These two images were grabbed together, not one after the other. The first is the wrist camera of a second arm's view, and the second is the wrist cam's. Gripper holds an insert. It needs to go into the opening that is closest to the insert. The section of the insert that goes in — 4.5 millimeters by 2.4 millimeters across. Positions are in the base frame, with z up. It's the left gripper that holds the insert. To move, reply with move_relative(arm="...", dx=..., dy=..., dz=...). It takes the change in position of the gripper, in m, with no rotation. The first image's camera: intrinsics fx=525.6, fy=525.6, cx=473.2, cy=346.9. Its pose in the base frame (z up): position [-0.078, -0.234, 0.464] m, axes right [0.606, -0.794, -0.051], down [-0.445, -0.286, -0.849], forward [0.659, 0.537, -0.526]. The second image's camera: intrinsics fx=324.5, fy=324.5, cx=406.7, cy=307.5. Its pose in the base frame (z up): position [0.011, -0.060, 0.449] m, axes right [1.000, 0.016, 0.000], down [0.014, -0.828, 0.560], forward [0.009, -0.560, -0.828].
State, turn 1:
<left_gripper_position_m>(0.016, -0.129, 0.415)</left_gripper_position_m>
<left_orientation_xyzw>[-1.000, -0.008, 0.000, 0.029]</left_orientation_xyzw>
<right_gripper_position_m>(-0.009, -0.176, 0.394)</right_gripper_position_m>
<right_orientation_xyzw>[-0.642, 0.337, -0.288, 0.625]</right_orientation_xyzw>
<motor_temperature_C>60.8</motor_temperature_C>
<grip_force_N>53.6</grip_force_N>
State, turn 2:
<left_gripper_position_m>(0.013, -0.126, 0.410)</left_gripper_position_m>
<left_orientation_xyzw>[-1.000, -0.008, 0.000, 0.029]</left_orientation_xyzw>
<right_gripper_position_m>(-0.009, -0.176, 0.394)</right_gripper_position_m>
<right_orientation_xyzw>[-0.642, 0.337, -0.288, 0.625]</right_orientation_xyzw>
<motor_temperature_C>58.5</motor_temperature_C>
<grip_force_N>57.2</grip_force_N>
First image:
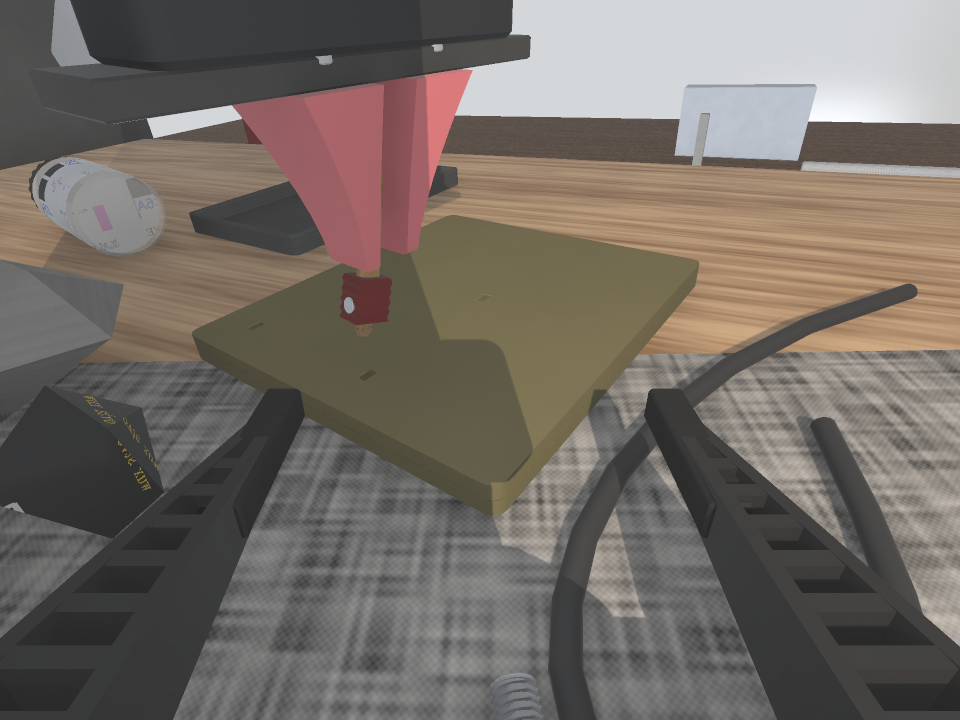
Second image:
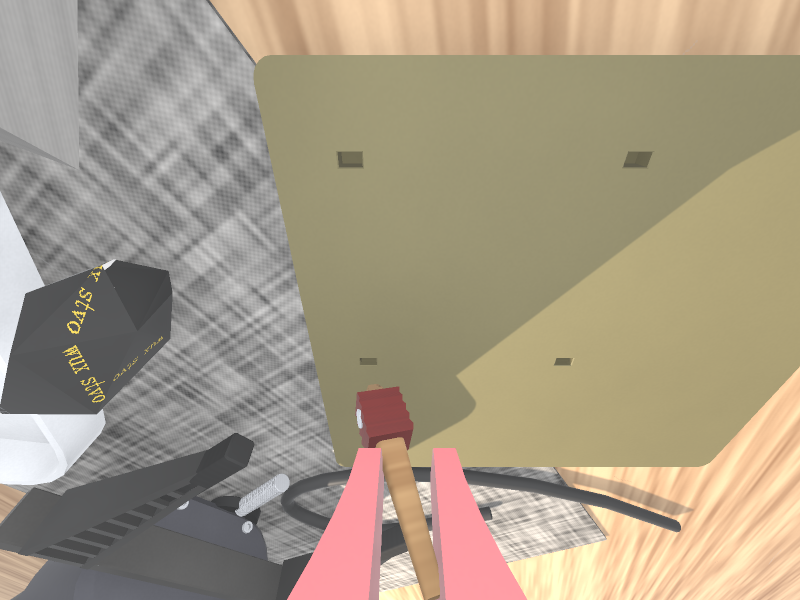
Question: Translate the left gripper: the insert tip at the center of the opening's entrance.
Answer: move_relative(arm="left", dx=-0.002, dy=-0.002, dz=-0.011)

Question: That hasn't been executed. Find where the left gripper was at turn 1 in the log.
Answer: (0.016, -0.129, 0.415)

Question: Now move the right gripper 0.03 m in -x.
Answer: move_relative(arm="right", dx=-0.030, dy=0.000, dz=0.000)
